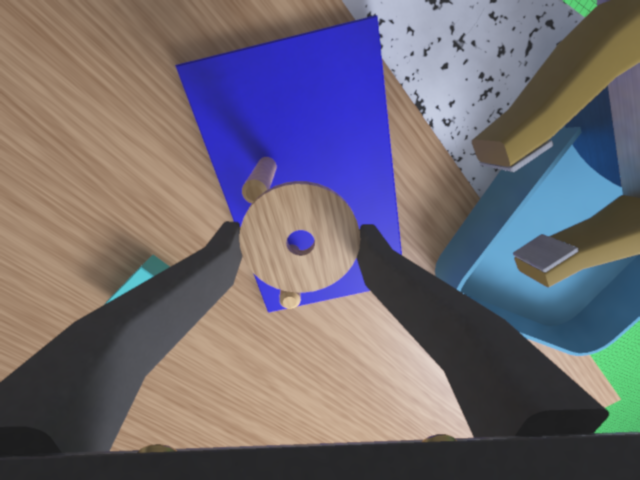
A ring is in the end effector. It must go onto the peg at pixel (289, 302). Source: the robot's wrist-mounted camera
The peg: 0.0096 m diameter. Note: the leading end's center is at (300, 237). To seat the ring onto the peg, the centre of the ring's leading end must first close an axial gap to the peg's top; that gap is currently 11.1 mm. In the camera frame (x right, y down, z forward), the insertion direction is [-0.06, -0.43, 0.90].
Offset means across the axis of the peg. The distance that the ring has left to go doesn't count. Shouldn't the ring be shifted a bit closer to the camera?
No
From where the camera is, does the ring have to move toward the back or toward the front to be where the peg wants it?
back
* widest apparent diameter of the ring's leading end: 116 px
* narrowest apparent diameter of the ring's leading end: 104 px
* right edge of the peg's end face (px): (296, 302)
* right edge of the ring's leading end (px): (357, 239)
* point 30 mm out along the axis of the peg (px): (287, 354)
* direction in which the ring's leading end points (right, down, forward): [-0.06, -0.43, 0.90]
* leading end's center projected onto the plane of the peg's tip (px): (300, 225)
